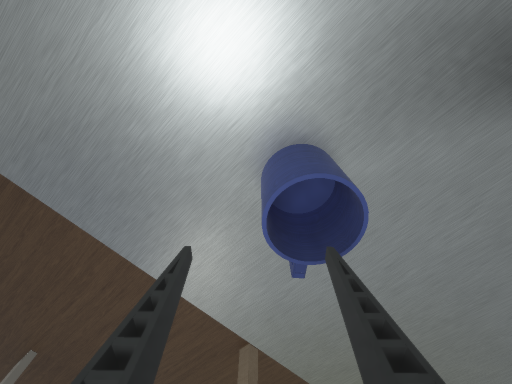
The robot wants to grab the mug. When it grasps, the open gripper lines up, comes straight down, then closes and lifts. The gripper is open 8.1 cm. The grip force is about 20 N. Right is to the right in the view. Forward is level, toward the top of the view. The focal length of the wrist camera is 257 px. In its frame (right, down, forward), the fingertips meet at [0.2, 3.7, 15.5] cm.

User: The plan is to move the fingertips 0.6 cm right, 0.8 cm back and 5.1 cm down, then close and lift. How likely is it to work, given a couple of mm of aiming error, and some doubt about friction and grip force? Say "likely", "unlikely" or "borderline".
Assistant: likely
